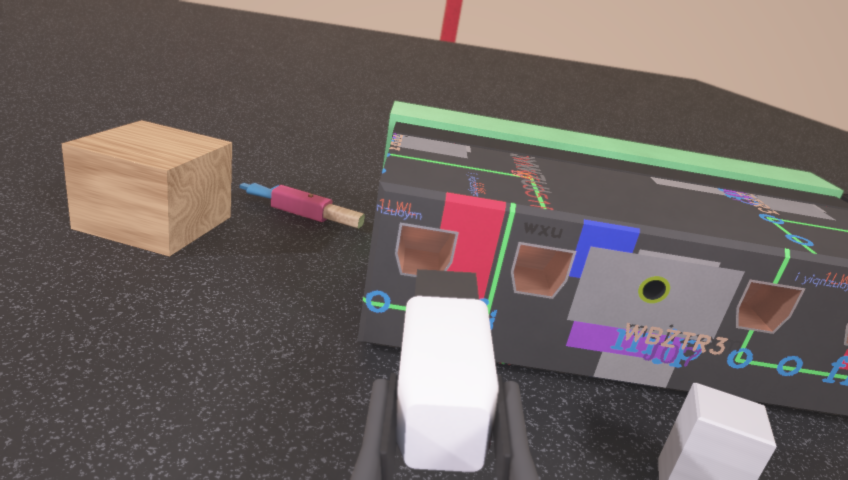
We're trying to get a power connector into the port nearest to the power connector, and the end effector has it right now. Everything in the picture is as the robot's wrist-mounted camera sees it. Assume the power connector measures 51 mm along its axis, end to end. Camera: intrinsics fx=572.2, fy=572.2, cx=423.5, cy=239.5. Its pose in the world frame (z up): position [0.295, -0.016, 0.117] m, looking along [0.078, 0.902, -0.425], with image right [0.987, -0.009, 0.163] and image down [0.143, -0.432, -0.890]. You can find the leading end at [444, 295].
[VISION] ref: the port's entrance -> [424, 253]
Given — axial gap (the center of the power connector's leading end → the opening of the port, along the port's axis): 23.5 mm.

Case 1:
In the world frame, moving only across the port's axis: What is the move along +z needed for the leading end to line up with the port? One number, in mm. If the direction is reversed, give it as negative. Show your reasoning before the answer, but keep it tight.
Move right ≈ -6.0 mm, along [0.99, -0.04, 0.15]
Move to the far side ≈ -0.5 mm, along [0.15, -0.01, -0.99]
z: -6.0 × 0.15 + -0.5 × -0.99 = -0.4 mm
Final answer: -0.4
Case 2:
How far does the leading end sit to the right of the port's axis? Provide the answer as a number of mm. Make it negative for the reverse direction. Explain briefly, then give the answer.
Leading end at [444, 295], port at [424, 253]
Gap along the axis ≈ 23.5 mm
Pushed straight in, it lands at [444, 255]
Its miss has a component of 19.8 px right
Scale that way ≈ 3.33 px/mm
Offset = 19.8 / 3.33 = 5.9 mm
Final answer: 5.9
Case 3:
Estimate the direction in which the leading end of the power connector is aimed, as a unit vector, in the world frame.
[0.04, 1.00, 0.00]
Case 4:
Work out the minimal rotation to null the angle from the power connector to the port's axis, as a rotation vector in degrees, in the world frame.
[0, 0, 0]
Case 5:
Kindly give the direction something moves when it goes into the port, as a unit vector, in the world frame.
[0.04, 1.00, 0.00]
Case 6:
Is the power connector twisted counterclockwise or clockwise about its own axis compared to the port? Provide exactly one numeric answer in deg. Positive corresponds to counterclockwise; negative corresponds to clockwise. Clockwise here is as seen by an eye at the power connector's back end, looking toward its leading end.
7
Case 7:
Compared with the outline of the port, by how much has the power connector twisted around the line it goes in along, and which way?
Anticlockwise, 7°.
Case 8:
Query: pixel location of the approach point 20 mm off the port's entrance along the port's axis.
[422, 286]
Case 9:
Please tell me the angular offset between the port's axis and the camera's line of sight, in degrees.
27
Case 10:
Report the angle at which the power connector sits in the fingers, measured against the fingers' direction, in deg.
2
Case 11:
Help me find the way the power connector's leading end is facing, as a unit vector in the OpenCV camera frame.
[0.03, -0.43, 0.90]
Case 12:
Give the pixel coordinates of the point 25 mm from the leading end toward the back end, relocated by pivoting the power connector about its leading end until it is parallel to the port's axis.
[445, 352]
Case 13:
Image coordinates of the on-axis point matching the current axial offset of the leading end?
[422, 292]
